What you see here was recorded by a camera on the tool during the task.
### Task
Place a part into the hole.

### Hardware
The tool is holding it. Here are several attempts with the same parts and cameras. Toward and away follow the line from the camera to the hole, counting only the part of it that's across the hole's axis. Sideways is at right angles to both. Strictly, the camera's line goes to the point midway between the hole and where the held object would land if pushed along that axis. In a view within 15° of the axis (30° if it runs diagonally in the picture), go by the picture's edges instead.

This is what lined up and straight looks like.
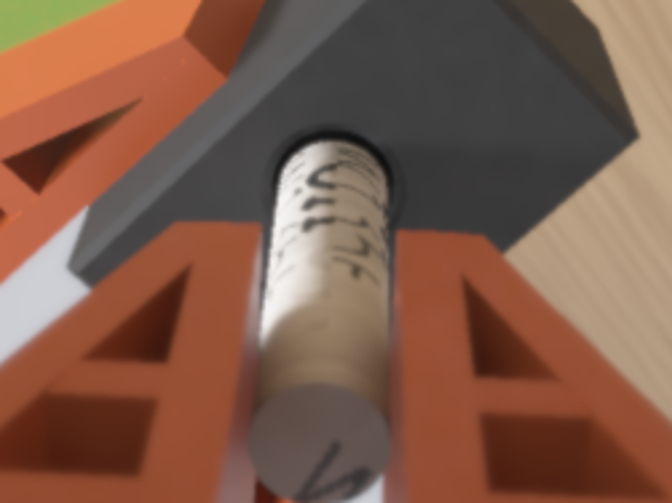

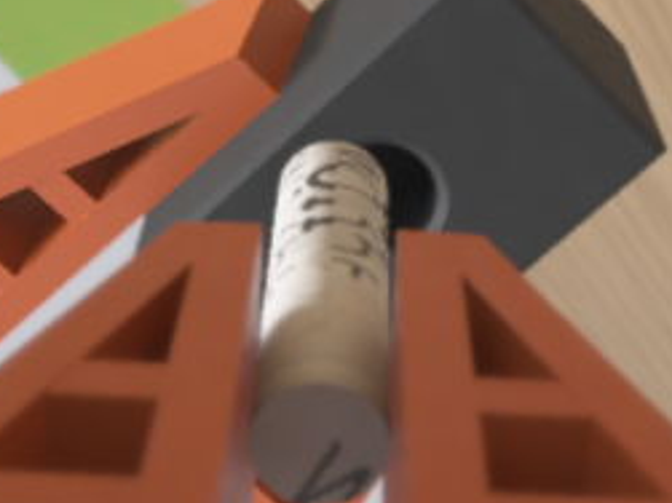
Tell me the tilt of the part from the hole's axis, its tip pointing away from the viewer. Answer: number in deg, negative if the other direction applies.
0.0
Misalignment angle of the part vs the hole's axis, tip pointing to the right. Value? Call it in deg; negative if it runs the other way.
0.0
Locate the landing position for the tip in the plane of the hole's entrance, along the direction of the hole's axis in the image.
[335, 152]

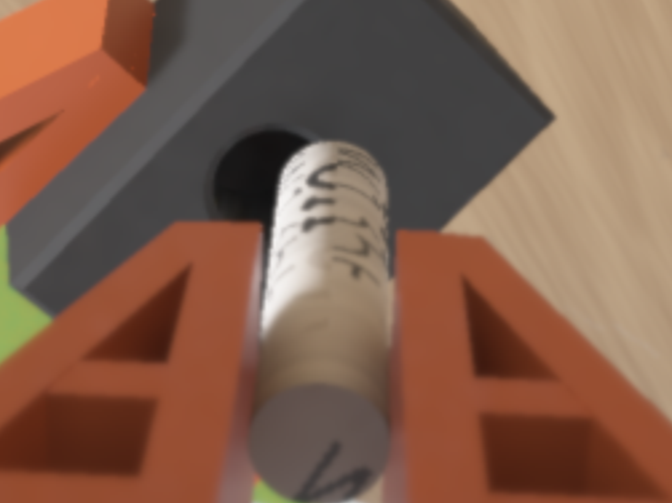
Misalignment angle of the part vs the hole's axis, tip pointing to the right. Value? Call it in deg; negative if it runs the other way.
10.6
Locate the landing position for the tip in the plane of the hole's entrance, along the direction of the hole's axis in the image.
[321, 168]

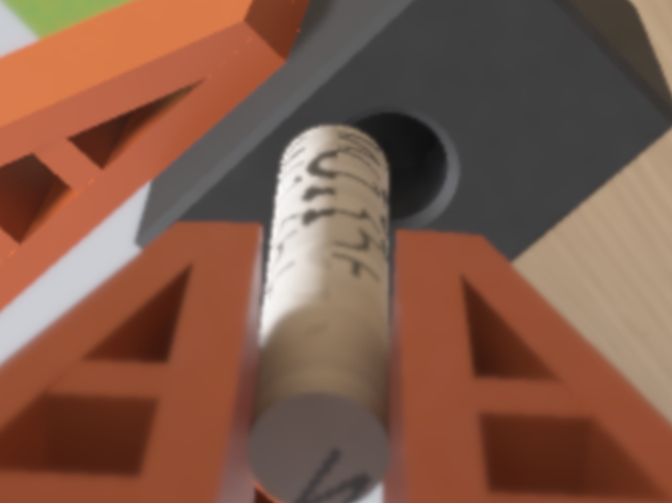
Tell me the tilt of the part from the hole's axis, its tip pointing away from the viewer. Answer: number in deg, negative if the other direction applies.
-0.9
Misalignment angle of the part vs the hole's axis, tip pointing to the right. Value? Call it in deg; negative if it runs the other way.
0.1
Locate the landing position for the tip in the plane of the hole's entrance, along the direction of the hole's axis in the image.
[336, 138]

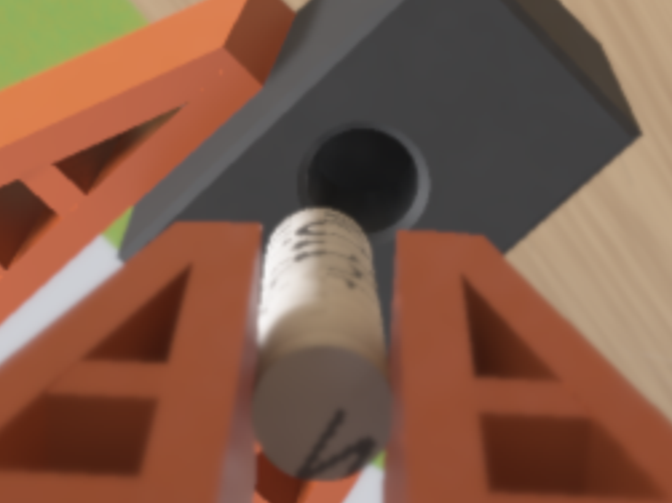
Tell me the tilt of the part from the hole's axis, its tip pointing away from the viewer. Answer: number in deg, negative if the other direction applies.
8.9
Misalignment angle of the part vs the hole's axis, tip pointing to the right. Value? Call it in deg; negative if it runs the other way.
-1.3
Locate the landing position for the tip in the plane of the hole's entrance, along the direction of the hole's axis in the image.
[322, 203]

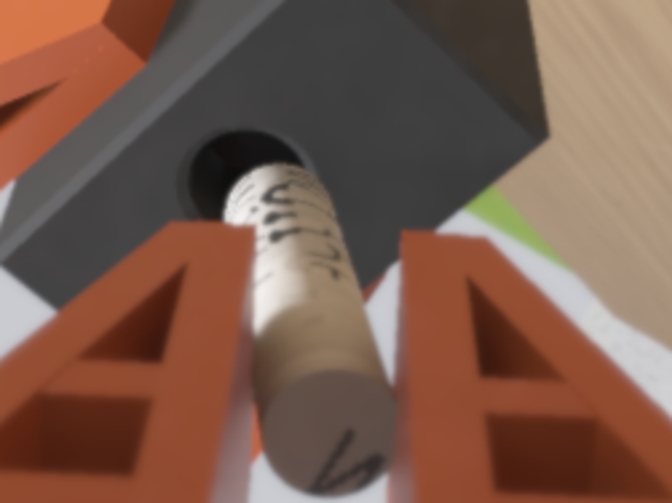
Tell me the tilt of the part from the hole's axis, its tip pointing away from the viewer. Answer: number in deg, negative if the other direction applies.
12.1
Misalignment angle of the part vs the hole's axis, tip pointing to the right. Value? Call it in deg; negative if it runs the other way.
-6.0
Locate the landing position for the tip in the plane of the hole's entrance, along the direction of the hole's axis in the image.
[280, 200]

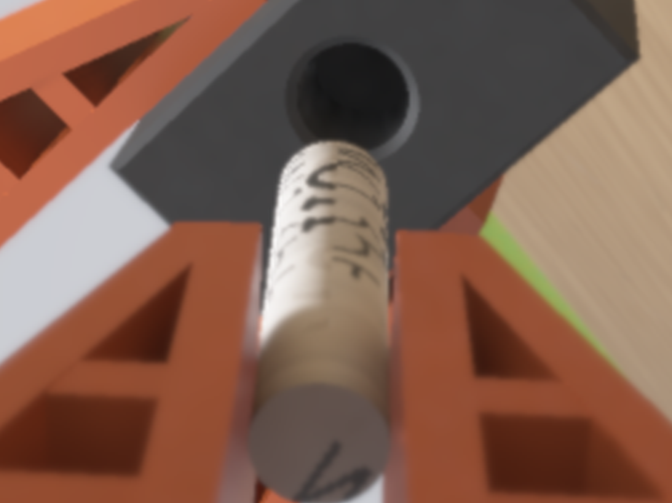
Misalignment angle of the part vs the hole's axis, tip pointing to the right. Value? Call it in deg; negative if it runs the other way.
-5.9
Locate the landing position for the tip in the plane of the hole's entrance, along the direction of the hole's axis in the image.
[353, 136]

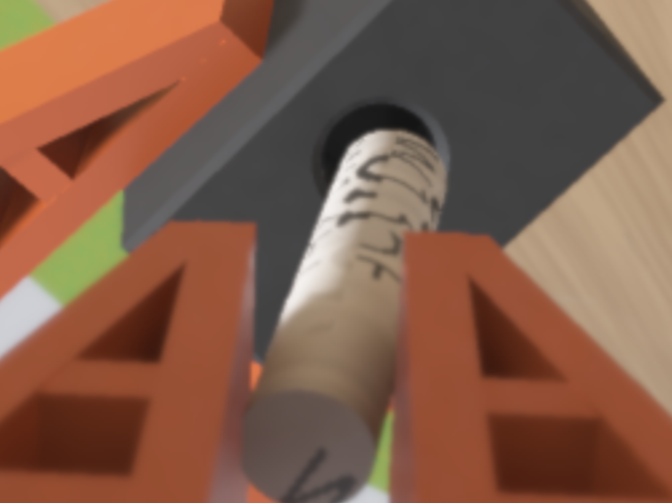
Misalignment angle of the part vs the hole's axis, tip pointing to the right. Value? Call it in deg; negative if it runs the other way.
14.1
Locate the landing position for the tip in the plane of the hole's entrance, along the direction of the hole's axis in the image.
[381, 144]
